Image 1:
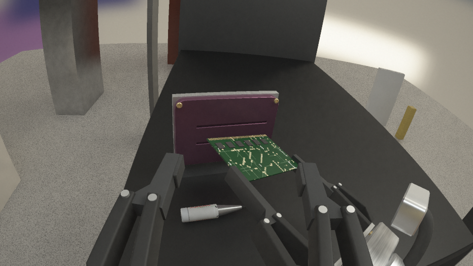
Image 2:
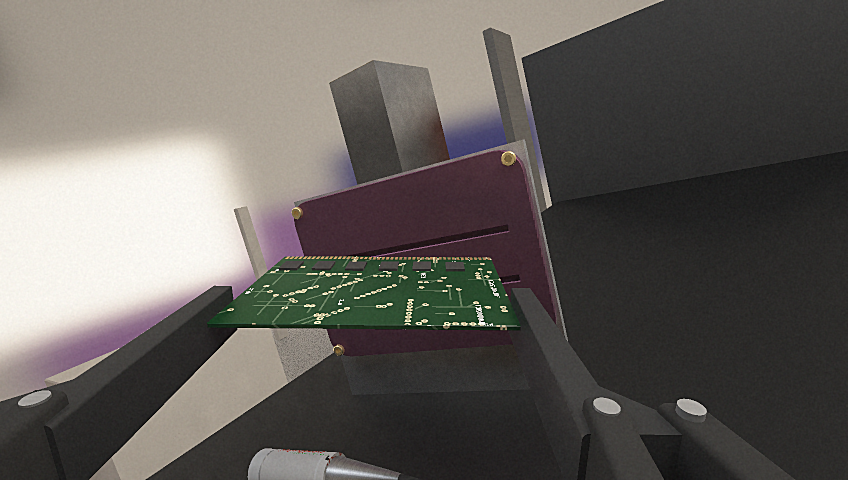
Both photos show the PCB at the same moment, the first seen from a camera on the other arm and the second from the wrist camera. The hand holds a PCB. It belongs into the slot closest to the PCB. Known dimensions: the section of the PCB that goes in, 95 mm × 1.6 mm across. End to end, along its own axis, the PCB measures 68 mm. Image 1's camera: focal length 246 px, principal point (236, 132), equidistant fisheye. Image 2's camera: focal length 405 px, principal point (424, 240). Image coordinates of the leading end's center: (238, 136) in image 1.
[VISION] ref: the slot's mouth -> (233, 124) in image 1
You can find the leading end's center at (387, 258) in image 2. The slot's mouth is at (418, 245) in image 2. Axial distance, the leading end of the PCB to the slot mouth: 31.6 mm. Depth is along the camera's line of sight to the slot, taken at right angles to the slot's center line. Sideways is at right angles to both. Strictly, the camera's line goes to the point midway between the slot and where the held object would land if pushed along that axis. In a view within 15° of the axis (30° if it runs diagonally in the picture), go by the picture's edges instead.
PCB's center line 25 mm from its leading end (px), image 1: (251, 149)
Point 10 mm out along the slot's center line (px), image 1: (235, 128)
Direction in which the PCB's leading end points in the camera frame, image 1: [-0.57, -0.58, 0.58]
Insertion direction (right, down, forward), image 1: [-0.31, -0.54, 0.78]
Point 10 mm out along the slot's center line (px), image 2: (411, 249)
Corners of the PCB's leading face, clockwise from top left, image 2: (290, 256), (485, 257), (484, 260), (290, 259)
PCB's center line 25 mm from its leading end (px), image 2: (380, 277)
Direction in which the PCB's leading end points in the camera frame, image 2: [0.02, -0.26, 0.96]
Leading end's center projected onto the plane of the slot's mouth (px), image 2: (412, 242)
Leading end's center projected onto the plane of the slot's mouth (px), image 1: (231, 123)
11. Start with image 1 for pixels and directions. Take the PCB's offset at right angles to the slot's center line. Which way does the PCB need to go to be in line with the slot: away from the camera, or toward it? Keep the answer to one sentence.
It needs to go away from the camera.
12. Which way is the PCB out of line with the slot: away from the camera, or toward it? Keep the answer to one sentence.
It is out of line toward the camera.
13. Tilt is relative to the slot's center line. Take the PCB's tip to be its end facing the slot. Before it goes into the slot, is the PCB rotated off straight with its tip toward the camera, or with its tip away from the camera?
It's rotated with its tip toward the camera.
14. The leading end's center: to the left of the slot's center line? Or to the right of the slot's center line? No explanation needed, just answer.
Left
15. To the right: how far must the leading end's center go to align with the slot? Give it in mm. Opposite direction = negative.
1
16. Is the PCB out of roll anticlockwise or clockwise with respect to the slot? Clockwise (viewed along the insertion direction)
Clockwise
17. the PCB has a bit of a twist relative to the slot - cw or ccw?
cw
